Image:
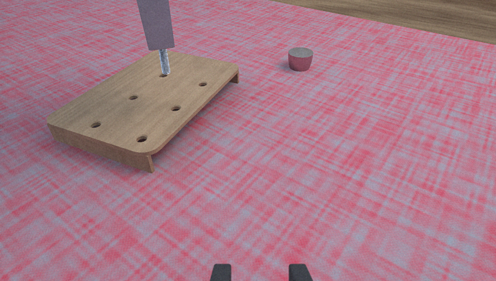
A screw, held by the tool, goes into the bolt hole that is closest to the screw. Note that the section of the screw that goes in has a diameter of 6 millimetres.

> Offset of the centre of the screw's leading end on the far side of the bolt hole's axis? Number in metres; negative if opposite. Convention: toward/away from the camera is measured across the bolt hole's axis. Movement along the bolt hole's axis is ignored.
0.003
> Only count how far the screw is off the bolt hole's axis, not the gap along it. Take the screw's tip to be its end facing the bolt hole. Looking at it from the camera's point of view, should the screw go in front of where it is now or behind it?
front
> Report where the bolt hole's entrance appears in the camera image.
(175, 107)
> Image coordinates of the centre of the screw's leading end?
(166, 72)
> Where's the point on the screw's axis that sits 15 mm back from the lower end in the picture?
(163, 53)
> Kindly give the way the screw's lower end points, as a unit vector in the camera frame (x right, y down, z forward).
[-0.02, 0.75, 0.66]
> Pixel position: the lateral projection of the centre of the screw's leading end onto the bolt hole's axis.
(169, 74)
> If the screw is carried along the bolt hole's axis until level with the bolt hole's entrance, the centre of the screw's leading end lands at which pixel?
(172, 106)
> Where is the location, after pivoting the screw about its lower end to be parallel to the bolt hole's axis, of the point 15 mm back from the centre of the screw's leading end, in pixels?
(162, 53)
